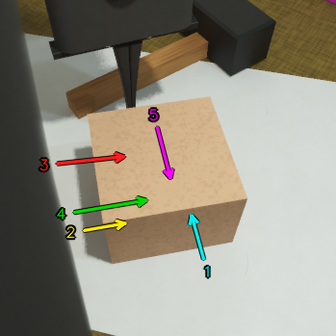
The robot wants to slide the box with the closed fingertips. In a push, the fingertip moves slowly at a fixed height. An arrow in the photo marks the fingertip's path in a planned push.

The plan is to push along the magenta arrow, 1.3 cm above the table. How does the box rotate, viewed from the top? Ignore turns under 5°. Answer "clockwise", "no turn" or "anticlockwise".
clockwise
